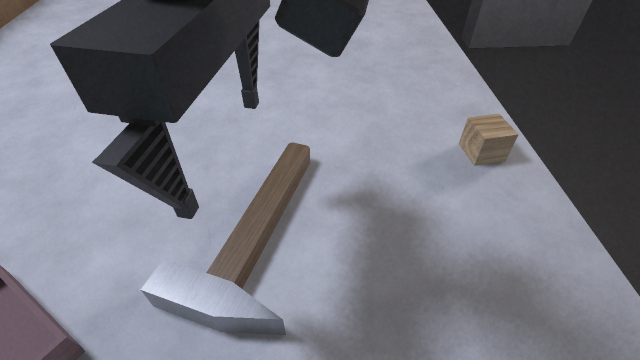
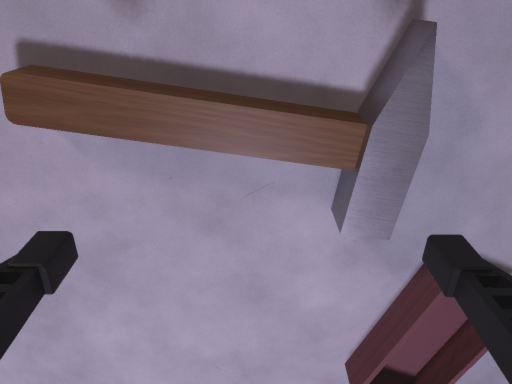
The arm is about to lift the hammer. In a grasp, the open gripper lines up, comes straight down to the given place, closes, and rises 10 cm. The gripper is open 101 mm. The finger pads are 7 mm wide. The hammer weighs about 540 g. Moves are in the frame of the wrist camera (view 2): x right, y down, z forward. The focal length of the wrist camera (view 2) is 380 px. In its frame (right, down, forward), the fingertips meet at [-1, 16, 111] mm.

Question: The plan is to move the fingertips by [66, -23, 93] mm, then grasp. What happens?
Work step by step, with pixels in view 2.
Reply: Open fingertips: [282, 177] and [470, 179]
Their height above the table: 13 mm
Way in: clear.
The fingers overlap it by 15 mm from their tips.
Width at the pads: 27 mm
Once gripped, the pads press on it about 5° from head-on.
Weight: about 540 g
Center of mass: [363, 150], 18 mm horizontally from the middle of where it's gripped
The pads can hold that.
Answer: It's held firmly, and lifts cleanly.
